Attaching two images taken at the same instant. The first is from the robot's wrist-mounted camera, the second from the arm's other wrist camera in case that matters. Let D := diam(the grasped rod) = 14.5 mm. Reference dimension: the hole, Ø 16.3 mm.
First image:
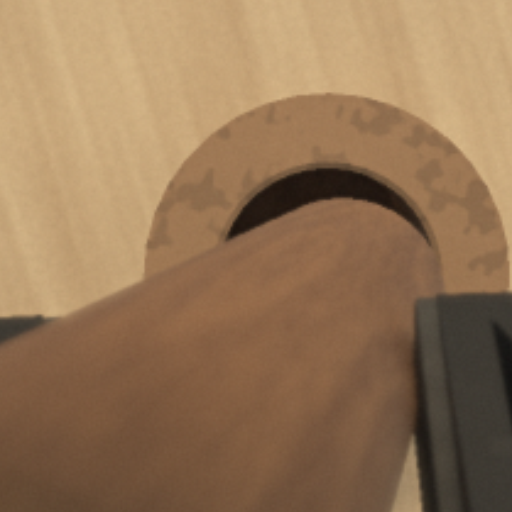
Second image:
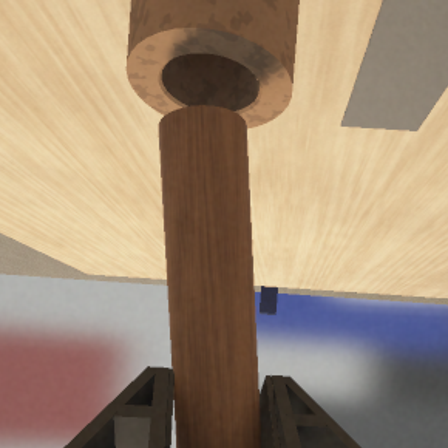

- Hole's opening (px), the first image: [327, 276]
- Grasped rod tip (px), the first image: [343, 301]
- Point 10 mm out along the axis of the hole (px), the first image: [332, 290]
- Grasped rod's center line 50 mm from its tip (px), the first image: [233, 430]
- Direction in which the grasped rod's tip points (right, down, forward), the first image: [0.08, -0.11, 0.99]
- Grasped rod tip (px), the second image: [202, 128]
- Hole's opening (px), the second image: [210, 88]
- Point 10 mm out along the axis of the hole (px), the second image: [206, 148]
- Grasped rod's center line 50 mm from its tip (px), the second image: [218, 429]
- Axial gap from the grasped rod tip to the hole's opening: 0.73 cm
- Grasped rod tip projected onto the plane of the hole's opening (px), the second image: [206, 83]
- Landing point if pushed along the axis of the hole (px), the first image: [339, 290]
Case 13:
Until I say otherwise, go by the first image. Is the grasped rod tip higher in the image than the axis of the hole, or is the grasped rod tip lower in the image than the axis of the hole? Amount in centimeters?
Lower, 0.10 cm
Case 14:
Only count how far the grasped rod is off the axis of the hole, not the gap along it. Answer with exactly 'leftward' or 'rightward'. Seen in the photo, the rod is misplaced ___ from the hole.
rightward
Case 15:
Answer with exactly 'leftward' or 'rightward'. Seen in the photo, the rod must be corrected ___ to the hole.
leftward
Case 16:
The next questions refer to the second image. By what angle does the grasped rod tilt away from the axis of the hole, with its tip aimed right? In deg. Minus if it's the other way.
-7
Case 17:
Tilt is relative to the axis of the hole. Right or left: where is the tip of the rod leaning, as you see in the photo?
left
